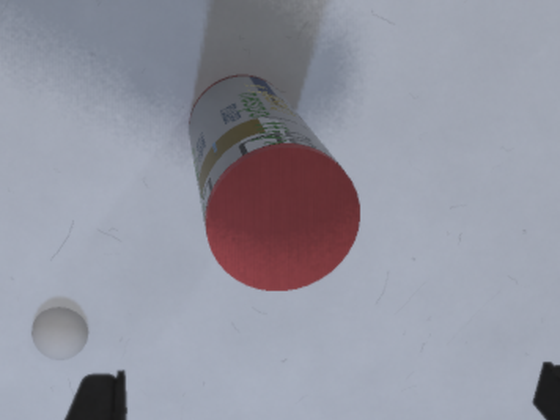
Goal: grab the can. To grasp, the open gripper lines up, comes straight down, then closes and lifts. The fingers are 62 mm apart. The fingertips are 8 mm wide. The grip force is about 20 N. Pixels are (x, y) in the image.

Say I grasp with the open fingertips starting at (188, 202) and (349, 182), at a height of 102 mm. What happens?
It's held firmly, and lifts cleanly.
